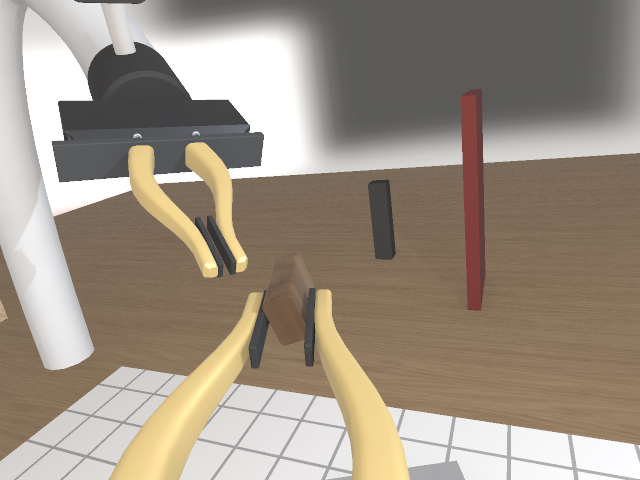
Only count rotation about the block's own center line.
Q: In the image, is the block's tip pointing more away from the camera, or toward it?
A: away
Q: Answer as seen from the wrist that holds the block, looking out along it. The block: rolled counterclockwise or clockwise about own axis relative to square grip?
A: counterclockwise
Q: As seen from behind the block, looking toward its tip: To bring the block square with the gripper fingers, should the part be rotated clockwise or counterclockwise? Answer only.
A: clockwise
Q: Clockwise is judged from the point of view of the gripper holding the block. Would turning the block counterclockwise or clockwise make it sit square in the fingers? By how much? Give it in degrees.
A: 19° clockwise
